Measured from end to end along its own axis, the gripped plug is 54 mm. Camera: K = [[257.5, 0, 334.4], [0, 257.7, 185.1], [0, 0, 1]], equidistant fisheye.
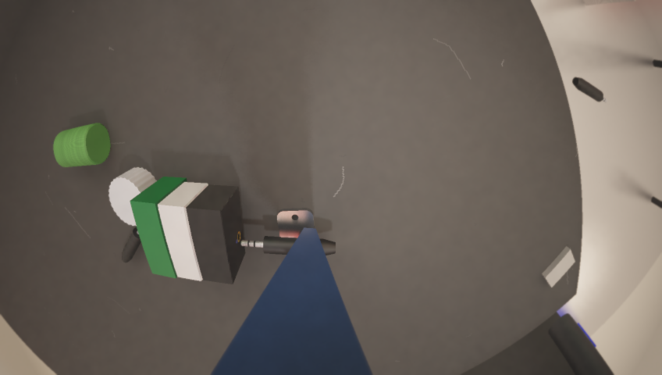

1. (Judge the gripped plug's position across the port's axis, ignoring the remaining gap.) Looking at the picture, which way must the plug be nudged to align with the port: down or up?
Up
